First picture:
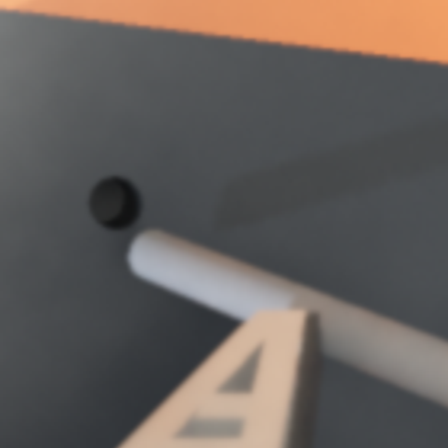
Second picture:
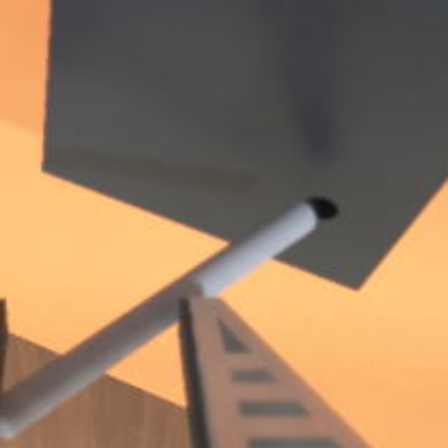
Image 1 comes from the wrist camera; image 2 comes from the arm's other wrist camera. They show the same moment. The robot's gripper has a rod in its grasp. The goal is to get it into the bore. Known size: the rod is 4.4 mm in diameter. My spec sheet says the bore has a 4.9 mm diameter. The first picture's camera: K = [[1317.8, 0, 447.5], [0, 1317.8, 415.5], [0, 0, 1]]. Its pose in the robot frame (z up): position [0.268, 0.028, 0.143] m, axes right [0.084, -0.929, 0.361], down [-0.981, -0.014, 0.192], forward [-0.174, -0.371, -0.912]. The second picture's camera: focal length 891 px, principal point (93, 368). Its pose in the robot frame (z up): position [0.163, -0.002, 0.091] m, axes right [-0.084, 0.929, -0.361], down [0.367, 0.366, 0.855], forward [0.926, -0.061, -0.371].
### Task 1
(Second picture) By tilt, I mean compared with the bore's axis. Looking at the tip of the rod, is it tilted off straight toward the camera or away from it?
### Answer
Away
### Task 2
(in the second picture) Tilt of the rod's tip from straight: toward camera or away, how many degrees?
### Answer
Away, 13°
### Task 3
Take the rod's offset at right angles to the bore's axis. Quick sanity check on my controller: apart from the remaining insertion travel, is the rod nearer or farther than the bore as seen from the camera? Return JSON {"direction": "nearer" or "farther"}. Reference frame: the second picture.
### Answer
{"direction": "nearer"}
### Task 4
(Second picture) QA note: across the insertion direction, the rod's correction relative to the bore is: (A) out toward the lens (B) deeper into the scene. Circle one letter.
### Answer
B
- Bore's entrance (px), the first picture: (116, 203)
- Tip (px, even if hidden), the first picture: (147, 252)
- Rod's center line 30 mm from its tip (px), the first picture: (387, 349)
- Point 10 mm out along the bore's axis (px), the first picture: (131, 208)
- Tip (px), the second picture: (303, 214)
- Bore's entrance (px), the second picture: (320, 208)
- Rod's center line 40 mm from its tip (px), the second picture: (66, 375)
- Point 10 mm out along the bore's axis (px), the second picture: (299, 269)
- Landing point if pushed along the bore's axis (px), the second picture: (313, 185)
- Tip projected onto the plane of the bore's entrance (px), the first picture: (139, 248)
